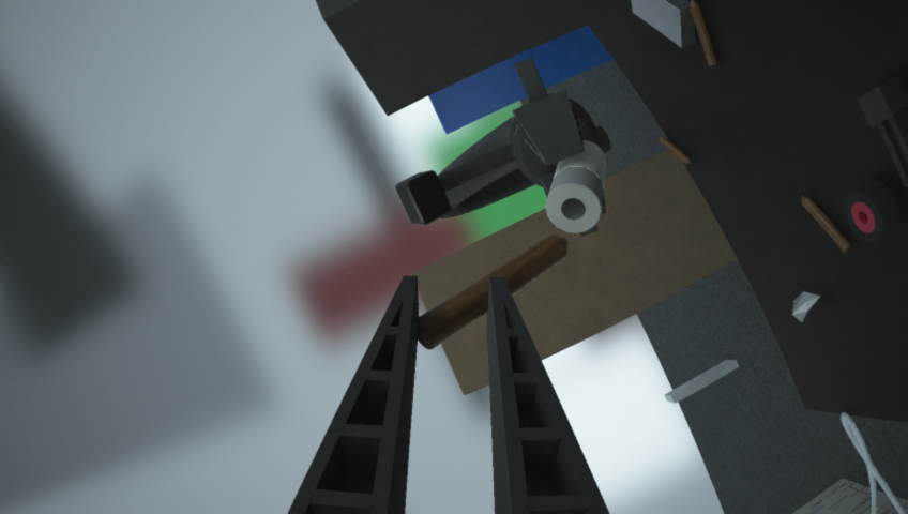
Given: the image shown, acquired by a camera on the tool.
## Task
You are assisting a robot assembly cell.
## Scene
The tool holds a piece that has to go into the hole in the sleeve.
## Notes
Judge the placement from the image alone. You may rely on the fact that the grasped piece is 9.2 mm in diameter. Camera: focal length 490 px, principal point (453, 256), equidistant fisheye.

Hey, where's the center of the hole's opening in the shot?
(573, 209)
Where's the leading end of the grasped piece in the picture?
(565, 241)
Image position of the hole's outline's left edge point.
(561, 206)
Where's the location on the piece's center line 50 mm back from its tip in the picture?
(458, 311)
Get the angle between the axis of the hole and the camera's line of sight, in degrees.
29°
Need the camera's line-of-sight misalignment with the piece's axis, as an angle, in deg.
45°
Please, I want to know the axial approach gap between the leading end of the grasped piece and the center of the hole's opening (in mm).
28 mm
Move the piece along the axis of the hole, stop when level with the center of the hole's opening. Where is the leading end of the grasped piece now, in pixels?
(573, 202)
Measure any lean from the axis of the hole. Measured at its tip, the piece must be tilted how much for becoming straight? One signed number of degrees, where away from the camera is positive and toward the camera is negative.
+3°
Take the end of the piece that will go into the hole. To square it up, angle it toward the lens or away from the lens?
Away from the lens
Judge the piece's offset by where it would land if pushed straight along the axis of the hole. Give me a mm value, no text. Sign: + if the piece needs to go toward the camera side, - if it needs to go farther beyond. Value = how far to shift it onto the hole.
-3
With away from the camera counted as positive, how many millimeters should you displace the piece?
3 mm
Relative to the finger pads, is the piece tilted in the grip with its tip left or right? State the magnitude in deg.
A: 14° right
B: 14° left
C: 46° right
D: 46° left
C
